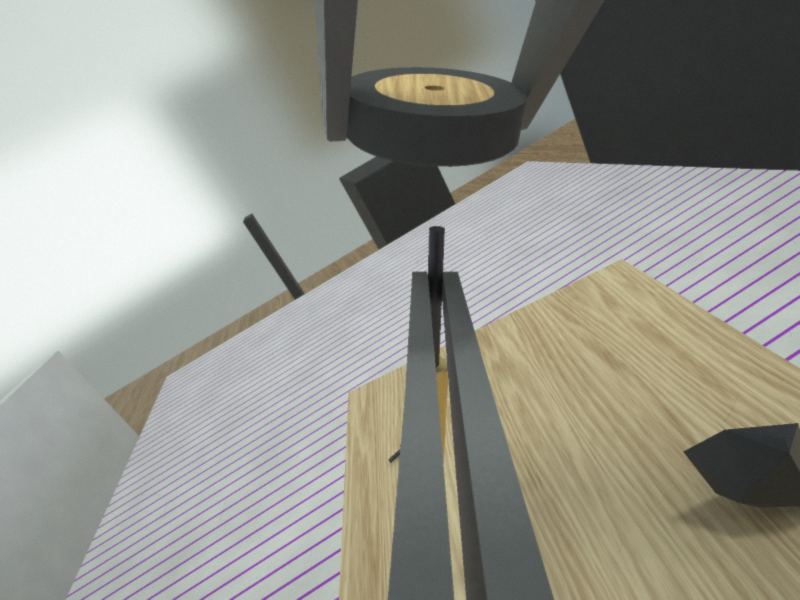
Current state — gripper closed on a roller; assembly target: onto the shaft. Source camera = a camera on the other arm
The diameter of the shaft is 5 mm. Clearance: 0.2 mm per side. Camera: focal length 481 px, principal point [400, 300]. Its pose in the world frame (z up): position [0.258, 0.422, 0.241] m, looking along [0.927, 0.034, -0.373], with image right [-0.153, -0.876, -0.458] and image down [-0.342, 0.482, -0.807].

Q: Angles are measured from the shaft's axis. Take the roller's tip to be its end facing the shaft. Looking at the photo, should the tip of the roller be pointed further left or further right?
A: It should be pointed further right.

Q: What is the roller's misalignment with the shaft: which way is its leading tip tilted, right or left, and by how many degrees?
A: Left, 3.1 degrees

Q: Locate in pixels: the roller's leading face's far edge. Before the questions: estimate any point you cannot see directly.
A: [432, 109]

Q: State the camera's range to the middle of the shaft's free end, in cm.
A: 15.0 cm

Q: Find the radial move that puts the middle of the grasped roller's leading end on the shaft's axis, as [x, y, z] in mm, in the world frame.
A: [1.3, -2.7, -1.1]

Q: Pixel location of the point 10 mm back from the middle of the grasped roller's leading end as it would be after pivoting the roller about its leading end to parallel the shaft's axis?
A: [431, 95]

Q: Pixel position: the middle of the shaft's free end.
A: [436, 228]

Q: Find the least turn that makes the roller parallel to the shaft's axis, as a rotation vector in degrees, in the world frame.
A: [-1, 8, 4]

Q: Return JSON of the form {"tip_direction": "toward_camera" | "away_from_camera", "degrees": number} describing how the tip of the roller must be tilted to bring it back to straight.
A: {"tip_direction": "toward_camera", "degrees": 8.6}

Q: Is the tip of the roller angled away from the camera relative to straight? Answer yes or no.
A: yes

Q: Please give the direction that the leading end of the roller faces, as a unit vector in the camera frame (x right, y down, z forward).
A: [-0.04, 0.79, 0.61]

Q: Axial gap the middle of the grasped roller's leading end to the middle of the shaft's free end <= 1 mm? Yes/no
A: no

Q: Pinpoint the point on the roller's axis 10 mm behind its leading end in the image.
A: [433, 96]

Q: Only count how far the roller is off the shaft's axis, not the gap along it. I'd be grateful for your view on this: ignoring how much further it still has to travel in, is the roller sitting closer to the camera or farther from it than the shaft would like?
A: closer

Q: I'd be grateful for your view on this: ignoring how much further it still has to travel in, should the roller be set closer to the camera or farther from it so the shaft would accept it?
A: farther

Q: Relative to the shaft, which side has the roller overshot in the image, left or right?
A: Left

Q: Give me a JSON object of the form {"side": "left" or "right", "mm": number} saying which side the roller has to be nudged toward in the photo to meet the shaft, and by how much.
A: {"side": "right", "mm": 3}

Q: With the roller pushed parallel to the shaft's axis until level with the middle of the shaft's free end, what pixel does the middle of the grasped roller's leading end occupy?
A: [428, 230]

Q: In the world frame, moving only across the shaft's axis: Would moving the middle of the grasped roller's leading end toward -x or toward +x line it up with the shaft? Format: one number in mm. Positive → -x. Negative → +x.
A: -1
